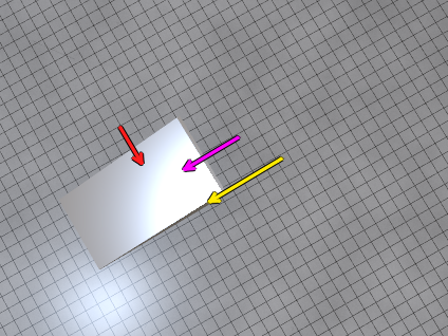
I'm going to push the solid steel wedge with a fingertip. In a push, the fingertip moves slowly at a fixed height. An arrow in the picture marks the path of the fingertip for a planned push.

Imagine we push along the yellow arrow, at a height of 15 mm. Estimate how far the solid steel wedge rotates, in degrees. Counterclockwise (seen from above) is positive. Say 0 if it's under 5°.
-21
